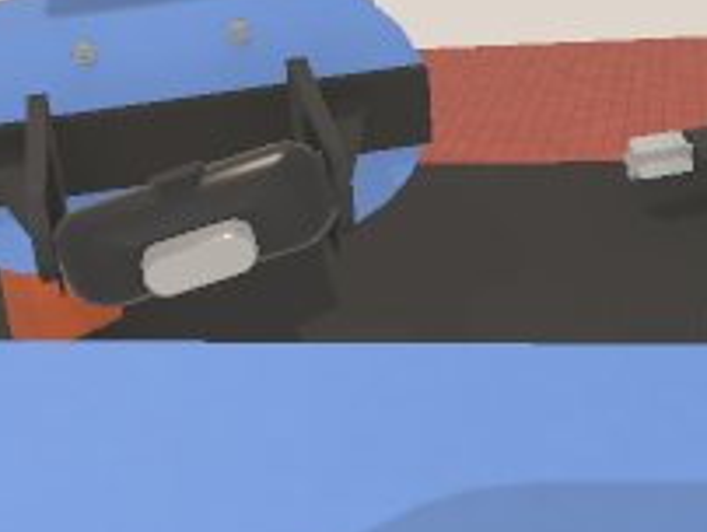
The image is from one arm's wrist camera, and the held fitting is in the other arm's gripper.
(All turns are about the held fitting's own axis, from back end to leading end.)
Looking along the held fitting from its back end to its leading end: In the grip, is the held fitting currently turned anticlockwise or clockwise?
clockwise
